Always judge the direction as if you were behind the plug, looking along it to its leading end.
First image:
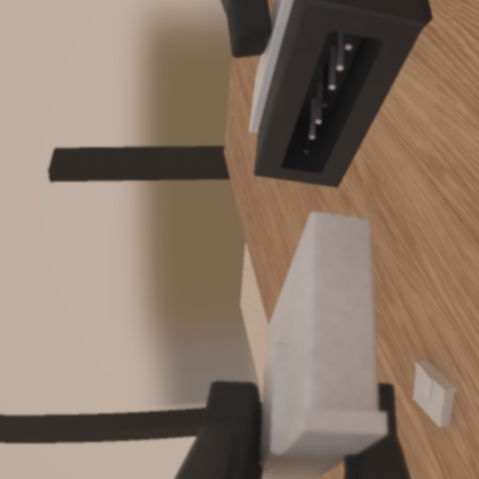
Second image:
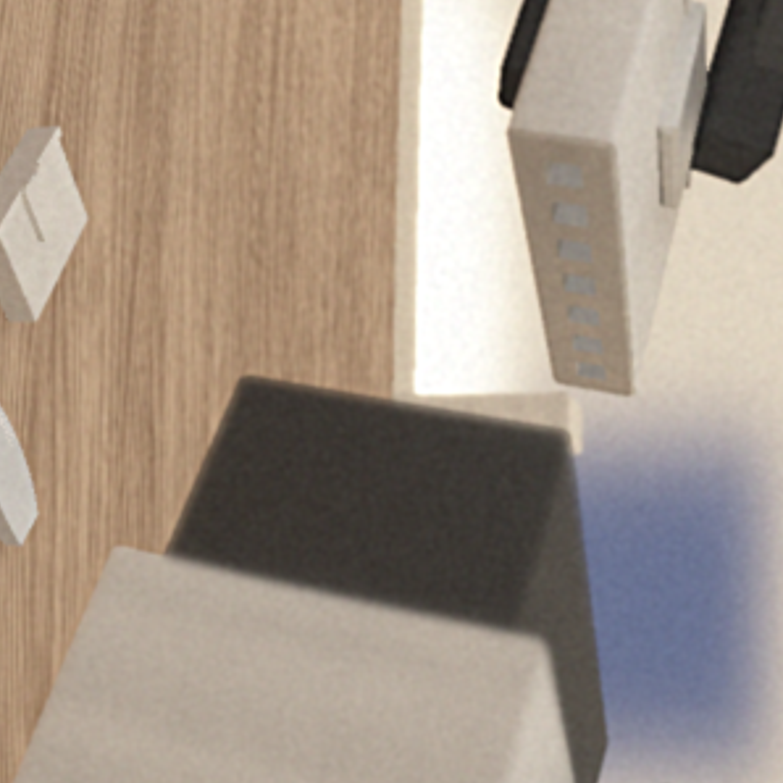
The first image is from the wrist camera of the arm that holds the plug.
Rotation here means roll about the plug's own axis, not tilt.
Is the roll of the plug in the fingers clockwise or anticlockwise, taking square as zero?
clockwise

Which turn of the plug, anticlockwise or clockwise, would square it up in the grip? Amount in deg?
anticlockwise, 16°
